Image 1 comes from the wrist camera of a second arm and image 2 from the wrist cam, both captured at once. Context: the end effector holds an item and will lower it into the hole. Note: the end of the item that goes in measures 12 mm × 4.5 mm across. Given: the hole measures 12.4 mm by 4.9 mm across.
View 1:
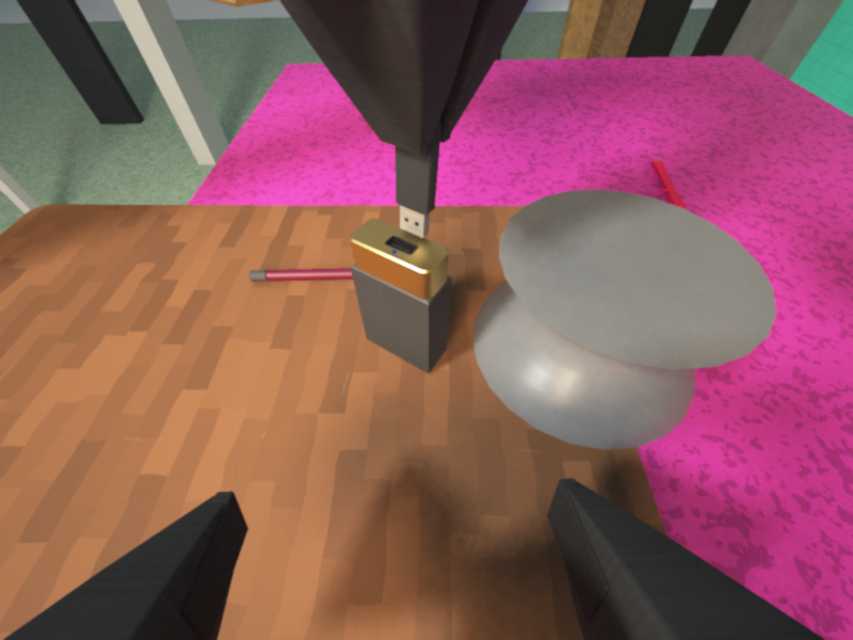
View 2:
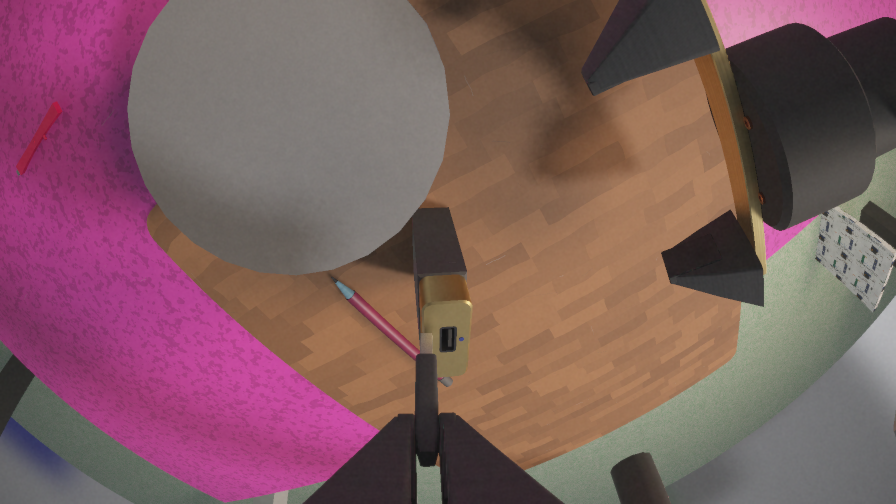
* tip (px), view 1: [414, 230]
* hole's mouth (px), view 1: [401, 245]
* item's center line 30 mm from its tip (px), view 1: [416, 162]
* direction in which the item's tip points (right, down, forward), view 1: [-0.04, 0.66, 0.75]
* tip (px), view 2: [426, 343]
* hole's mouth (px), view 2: [447, 339]
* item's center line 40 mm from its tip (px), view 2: [427, 434]
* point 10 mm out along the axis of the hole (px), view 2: [451, 358]
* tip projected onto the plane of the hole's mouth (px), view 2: [425, 340]
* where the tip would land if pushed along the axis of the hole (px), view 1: [414, 234]

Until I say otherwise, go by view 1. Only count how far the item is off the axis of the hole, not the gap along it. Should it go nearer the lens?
Yes

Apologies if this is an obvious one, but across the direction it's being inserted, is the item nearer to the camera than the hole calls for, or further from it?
further

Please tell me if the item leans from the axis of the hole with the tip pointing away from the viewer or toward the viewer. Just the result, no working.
toward

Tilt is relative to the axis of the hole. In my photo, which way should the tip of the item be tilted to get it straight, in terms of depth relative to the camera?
Away from the camera

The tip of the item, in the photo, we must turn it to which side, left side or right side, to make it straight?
right

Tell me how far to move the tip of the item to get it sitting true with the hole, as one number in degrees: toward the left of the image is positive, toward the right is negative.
-4°

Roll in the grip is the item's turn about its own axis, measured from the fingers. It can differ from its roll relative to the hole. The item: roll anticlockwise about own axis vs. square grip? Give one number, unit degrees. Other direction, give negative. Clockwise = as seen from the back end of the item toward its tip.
0
